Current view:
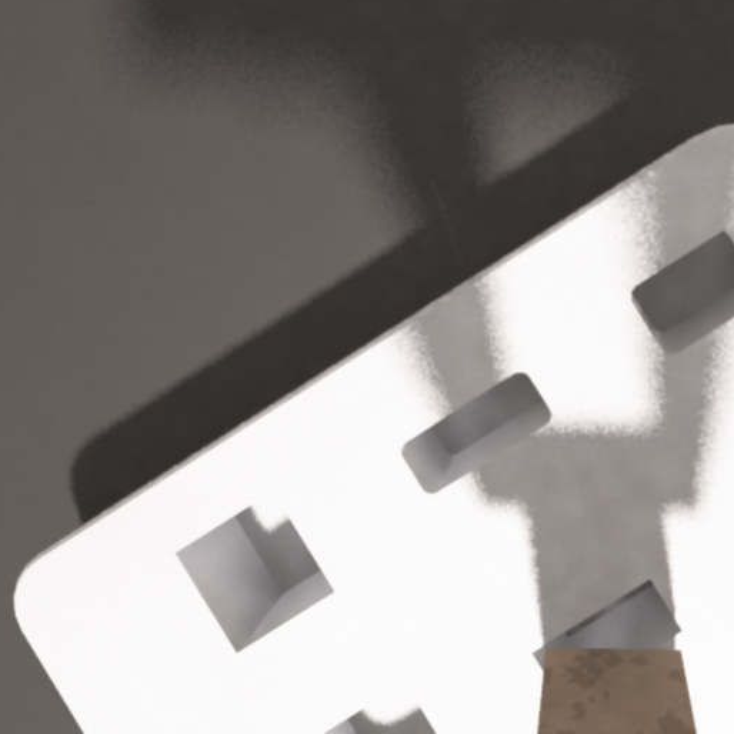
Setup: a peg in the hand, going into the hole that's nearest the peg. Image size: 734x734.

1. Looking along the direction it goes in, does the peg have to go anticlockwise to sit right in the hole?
Yes
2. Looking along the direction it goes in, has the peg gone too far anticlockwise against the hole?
No
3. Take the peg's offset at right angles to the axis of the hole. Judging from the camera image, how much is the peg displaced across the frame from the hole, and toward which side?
0.9 mm toward the right
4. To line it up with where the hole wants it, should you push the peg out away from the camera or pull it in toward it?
Pull in
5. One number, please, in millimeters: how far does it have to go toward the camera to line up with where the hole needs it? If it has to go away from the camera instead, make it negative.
+1.9 mm
